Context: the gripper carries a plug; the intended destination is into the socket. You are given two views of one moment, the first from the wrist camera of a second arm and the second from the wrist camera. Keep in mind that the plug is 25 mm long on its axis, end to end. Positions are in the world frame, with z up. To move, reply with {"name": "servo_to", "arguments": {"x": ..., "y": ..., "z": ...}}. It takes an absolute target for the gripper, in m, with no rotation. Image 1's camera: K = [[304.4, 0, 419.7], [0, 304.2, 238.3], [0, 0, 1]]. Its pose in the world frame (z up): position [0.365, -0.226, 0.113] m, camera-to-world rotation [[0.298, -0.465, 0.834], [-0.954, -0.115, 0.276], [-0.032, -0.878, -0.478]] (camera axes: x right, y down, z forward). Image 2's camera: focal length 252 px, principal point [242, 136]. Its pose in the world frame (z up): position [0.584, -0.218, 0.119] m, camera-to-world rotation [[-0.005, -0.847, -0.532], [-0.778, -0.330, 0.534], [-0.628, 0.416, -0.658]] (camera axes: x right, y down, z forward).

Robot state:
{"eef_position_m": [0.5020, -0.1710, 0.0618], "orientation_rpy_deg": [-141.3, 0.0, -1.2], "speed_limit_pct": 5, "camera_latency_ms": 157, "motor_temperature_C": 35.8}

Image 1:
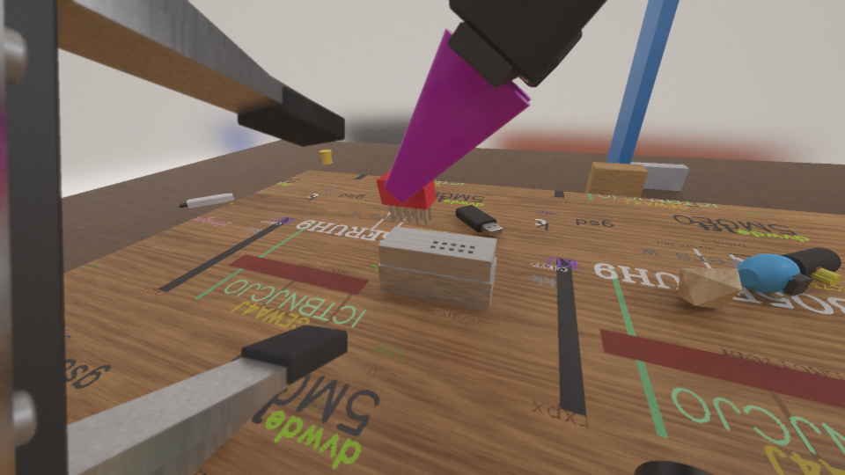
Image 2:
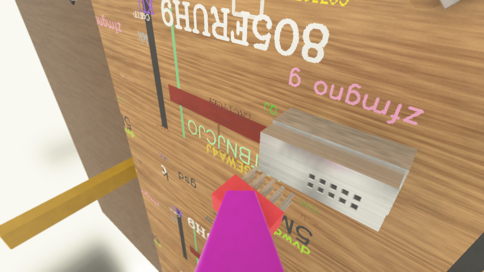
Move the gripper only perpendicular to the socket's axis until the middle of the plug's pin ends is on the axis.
{"name": "servo_to", "arguments": {"x": 0.5011, "y": -0.1933, "z": 0.0618}}
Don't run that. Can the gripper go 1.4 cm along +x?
{"name": "servo_to", "arguments": {"x": 0.5160, "y": -0.1710, "z": 0.0618}}
